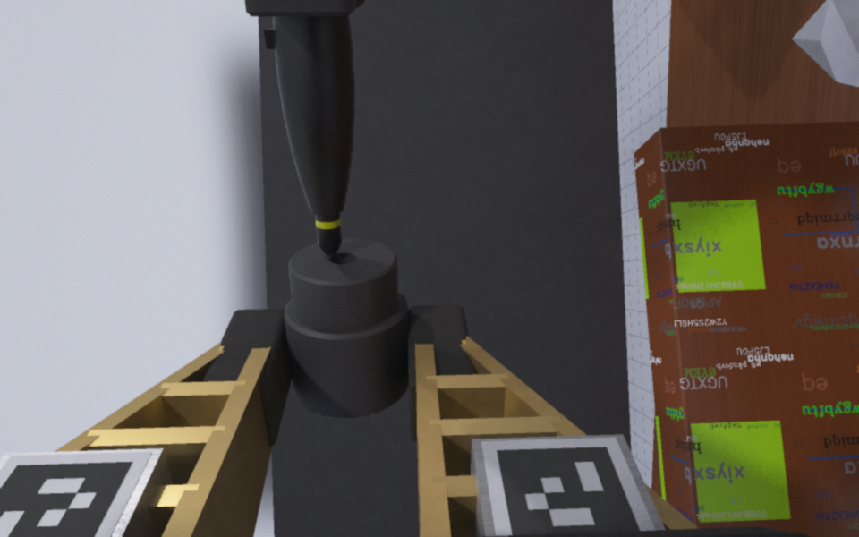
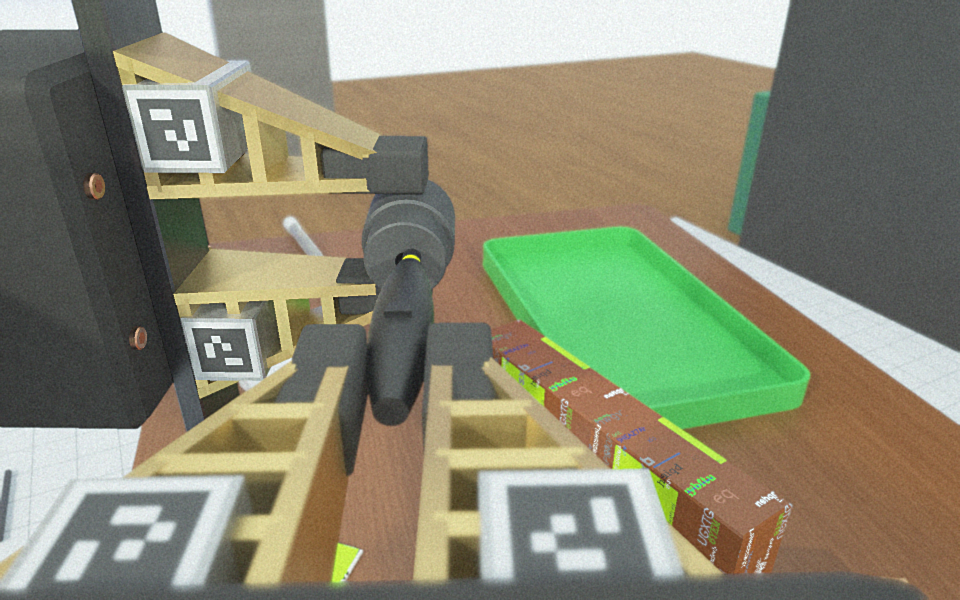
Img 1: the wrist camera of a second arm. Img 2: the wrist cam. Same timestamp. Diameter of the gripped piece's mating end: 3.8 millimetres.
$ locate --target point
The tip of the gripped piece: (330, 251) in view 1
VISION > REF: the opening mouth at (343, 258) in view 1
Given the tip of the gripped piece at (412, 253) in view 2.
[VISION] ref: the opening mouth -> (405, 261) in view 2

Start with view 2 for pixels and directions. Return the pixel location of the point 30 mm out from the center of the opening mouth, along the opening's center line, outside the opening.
(392, 342)
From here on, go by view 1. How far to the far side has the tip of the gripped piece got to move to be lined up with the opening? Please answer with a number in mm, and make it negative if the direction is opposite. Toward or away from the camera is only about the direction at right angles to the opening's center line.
-1.8
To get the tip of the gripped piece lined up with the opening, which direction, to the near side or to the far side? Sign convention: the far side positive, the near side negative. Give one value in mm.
-1.8
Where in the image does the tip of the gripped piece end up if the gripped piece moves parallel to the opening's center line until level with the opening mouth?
(330, 254)
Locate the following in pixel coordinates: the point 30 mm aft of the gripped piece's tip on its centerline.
(314, 53)
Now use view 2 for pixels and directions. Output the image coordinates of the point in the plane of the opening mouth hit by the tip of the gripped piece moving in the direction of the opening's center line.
(412, 252)
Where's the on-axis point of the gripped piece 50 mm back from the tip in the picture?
(390, 409)
